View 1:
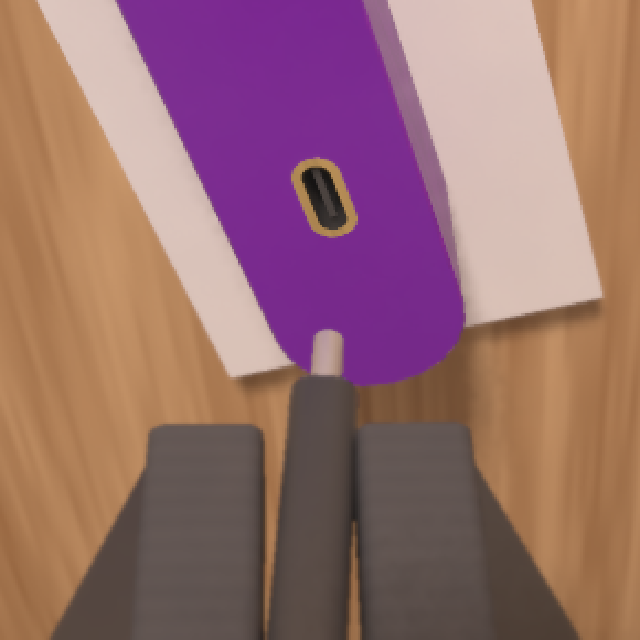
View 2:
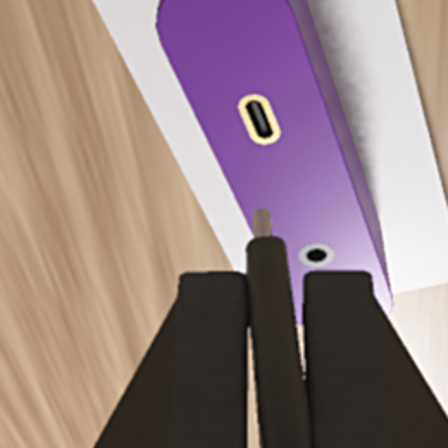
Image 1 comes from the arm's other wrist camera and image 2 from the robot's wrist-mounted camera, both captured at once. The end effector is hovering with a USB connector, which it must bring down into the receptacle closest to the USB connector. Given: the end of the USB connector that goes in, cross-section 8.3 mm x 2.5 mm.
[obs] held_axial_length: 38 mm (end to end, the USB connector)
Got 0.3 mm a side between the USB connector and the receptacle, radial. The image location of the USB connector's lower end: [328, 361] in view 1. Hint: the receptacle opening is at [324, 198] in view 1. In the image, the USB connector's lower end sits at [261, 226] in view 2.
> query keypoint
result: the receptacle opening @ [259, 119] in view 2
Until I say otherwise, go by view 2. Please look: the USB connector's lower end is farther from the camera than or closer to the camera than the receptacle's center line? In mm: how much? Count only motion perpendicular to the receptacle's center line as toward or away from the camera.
farther, 1 mm
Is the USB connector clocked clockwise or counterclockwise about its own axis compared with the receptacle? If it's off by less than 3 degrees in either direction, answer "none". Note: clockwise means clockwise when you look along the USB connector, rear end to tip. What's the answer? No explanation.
clockwise
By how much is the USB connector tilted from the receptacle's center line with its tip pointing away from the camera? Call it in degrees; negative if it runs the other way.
-1
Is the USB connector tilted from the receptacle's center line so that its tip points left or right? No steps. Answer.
left
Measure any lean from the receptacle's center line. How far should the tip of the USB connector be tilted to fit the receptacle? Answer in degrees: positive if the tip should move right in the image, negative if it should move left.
+5°
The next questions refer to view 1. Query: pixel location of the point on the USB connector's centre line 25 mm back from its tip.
[310, 623]
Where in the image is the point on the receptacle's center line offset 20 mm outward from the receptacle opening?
[330, 347]
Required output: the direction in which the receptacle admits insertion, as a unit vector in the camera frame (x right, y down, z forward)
[0.00, -0.61, 0.79]
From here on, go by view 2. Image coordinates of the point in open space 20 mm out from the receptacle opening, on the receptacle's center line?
[259, 209]
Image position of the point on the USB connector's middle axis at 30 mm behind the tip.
[282, 427]
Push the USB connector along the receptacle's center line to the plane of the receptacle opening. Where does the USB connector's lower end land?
[261, 124]
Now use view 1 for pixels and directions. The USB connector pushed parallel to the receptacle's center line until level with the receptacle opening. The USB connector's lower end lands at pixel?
[322, 191]
